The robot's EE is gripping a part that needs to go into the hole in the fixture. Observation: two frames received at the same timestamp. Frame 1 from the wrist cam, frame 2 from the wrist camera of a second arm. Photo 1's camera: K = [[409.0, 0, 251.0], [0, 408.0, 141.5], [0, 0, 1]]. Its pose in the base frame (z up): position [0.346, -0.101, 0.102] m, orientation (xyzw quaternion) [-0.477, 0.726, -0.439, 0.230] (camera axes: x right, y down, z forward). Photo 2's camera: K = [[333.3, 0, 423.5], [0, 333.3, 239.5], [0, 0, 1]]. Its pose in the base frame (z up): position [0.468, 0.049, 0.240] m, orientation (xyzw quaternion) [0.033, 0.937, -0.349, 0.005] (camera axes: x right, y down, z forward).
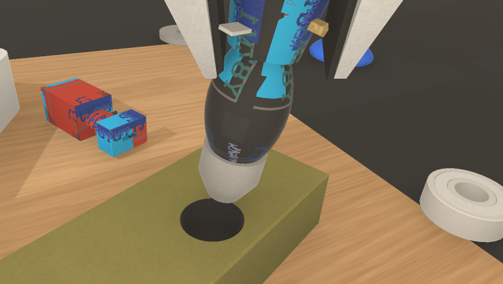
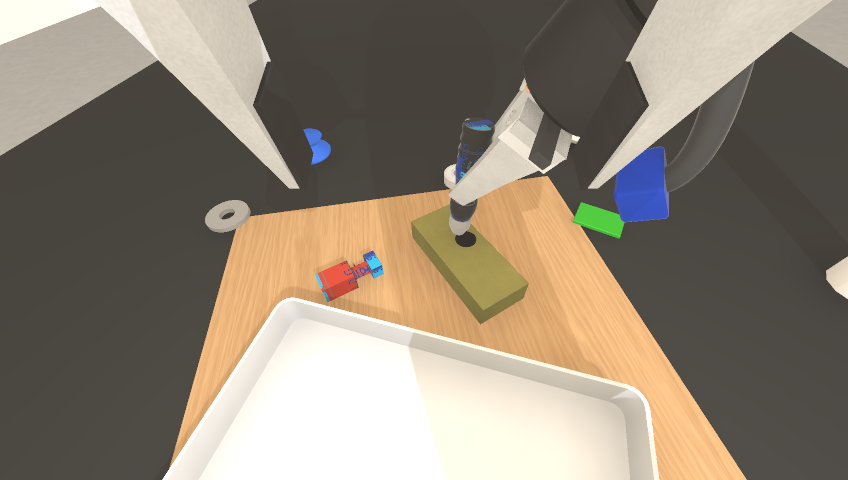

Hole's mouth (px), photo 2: (465, 239)
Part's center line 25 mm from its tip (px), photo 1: (243, 121)
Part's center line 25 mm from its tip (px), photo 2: (462, 207)
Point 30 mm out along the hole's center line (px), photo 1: (216, 126)
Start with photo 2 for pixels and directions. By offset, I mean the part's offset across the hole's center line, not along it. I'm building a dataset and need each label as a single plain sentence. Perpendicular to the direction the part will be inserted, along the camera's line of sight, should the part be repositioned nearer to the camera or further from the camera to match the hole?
It should be repositioned nearer to the camera.
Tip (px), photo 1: (223, 190)
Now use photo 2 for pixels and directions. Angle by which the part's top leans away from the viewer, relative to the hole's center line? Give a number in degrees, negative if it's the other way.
+8
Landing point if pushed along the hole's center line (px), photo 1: (223, 201)
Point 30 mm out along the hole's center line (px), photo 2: (468, 214)
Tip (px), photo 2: (457, 231)
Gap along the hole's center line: 4.0 mm
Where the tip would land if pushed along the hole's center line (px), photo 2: (457, 234)
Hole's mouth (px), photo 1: (212, 218)
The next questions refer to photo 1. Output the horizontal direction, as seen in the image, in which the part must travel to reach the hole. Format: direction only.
left
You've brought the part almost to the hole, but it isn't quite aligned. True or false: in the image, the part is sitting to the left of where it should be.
False
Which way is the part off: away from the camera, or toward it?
away
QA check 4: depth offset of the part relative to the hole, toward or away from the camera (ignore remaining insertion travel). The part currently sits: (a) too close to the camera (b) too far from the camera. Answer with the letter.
b
